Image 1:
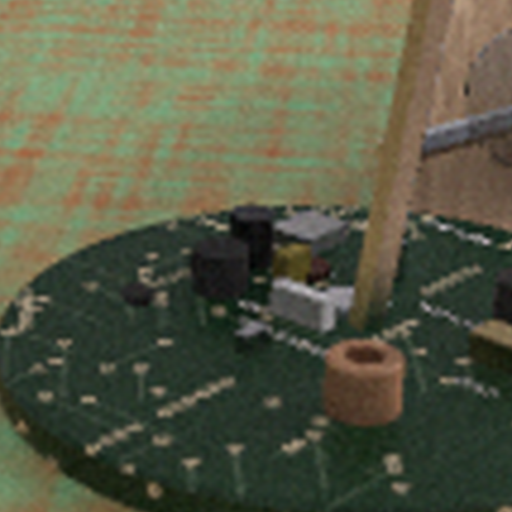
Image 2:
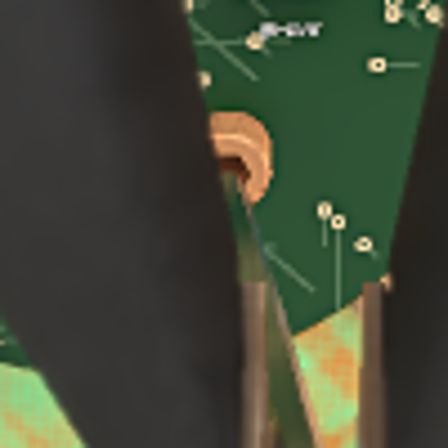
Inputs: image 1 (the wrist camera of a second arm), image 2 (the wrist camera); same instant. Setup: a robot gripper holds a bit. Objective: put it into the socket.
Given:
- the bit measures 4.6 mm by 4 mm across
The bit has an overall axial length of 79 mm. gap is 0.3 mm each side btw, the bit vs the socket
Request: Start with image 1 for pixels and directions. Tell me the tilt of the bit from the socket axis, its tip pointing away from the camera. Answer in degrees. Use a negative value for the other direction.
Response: 5.6
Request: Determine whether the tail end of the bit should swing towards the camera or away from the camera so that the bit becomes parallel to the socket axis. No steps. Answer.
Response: away
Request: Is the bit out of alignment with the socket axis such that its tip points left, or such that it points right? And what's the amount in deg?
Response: 7.5° left
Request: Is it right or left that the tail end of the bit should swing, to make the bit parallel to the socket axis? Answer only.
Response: left
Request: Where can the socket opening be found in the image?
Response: (364, 355)
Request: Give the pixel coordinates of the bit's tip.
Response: (366, 324)
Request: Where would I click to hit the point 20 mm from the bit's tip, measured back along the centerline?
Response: (399, 165)
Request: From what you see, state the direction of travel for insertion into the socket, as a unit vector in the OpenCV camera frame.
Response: [-0.04, 0.90, 0.42]
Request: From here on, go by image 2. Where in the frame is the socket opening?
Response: (226, 174)
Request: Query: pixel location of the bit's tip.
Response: (223, 189)
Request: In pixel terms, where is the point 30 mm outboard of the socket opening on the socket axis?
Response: (210, 317)
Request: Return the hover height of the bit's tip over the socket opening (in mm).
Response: 3.8
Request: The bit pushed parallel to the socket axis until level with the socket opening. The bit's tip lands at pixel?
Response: (225, 174)
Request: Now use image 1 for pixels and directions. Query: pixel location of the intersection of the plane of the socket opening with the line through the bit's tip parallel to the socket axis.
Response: (364, 354)
